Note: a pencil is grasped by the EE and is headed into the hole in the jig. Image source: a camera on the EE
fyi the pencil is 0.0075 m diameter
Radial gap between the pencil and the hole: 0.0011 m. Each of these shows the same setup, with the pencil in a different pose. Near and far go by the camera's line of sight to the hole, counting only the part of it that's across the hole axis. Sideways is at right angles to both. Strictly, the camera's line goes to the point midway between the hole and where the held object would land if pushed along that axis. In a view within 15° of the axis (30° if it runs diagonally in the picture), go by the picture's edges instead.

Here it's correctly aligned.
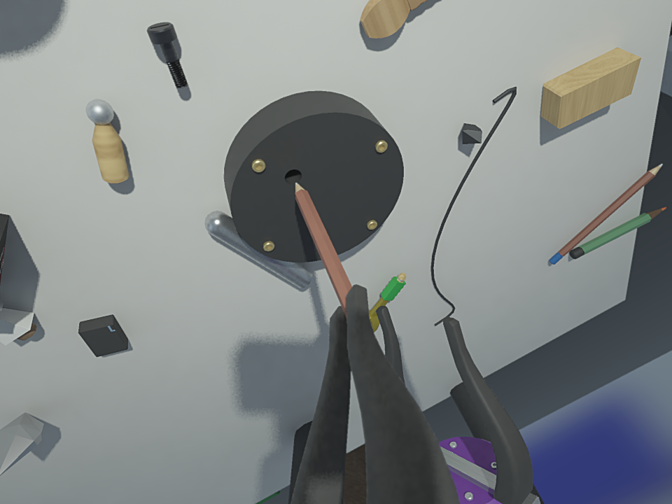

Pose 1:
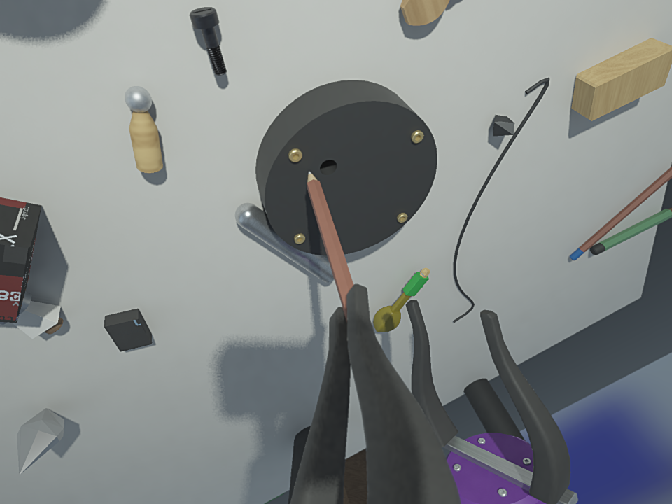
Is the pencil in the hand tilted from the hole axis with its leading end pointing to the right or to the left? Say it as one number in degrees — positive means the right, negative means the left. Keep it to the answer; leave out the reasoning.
6

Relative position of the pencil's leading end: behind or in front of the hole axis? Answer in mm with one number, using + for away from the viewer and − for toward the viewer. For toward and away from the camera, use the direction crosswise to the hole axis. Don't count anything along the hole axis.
-4.4

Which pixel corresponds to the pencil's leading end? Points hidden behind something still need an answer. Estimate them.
x=309, y=172

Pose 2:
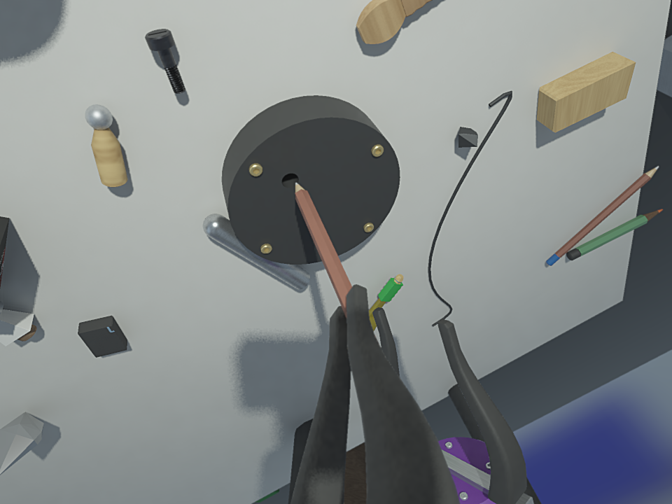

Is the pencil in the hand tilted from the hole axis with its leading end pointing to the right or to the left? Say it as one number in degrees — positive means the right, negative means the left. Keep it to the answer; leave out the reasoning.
0

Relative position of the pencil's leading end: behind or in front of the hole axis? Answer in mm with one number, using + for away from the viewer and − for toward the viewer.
-2.4

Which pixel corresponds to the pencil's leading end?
x=296, y=183

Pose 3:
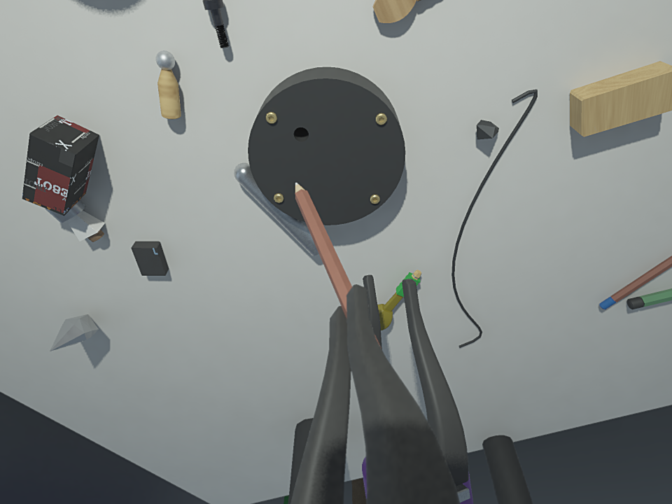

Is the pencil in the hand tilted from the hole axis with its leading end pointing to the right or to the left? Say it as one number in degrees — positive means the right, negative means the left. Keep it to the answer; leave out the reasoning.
-20

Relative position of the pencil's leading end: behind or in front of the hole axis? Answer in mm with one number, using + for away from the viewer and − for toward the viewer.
3.0

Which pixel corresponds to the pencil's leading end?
x=296, y=183

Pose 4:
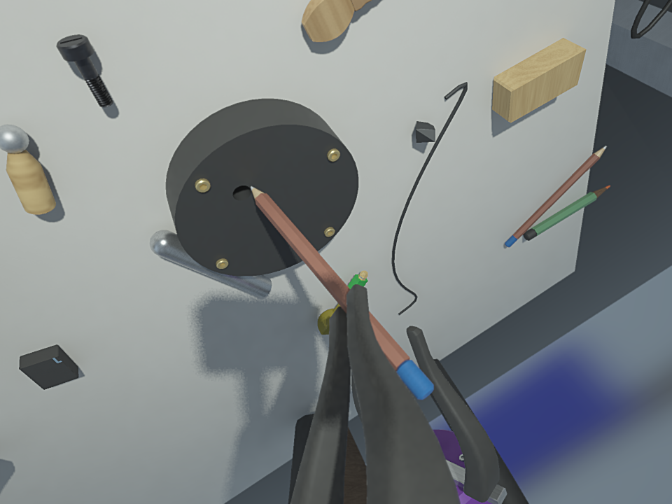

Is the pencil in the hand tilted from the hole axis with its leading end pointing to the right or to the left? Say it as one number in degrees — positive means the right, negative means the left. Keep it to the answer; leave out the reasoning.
-10

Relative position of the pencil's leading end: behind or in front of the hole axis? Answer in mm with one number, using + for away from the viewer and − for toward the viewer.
-2.0

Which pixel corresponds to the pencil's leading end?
x=251, y=187

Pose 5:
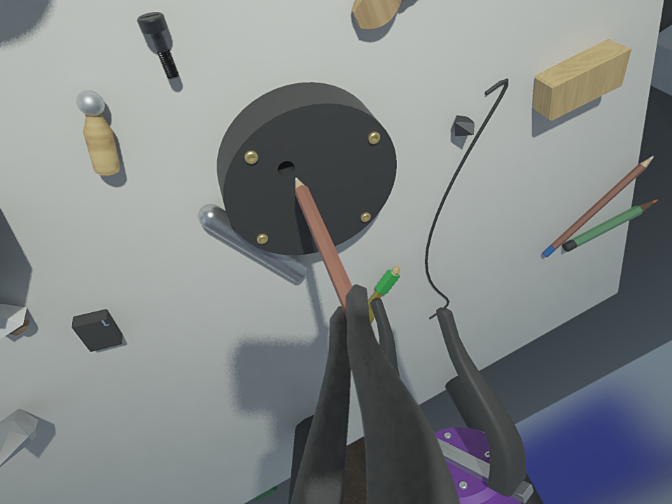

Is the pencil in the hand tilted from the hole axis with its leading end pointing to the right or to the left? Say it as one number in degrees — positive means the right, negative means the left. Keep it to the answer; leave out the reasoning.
1

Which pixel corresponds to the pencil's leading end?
x=296, y=178

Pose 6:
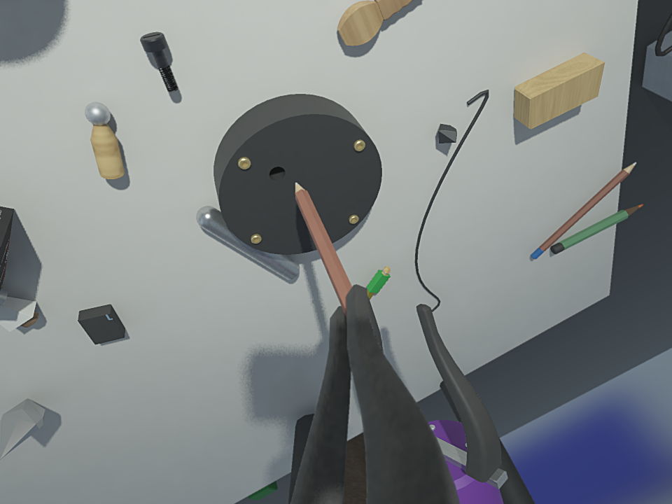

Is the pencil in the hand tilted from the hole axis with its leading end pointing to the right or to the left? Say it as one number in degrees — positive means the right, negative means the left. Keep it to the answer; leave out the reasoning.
0

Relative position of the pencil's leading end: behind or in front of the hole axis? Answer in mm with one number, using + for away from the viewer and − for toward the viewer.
-7.1

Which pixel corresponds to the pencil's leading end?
x=296, y=183
